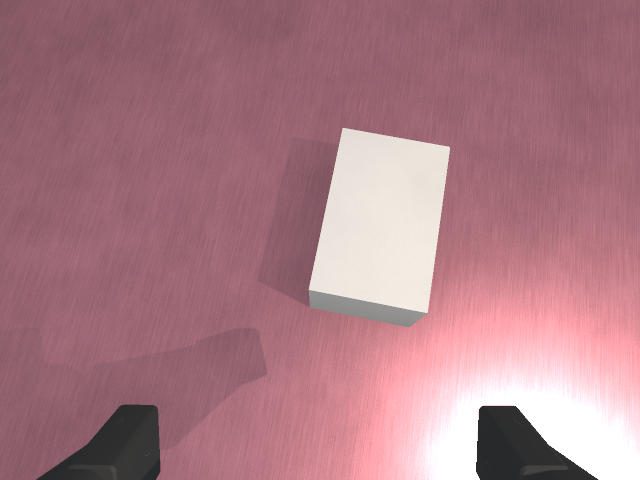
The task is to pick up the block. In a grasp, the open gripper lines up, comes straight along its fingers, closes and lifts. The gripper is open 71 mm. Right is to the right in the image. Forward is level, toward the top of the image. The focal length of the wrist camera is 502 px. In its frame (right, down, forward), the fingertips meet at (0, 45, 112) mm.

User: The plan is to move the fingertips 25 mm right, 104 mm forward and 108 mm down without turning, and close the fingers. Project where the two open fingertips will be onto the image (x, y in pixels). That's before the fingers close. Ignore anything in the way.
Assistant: (296, 195) and (440, 195)

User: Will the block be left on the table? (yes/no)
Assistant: no

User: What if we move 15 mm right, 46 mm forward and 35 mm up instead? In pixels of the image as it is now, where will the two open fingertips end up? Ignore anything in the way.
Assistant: (208, 184) and (592, 186)

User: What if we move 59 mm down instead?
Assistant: (213, 424) and (423, 425)

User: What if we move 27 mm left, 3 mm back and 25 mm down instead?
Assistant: (87, 442) and (350, 443)
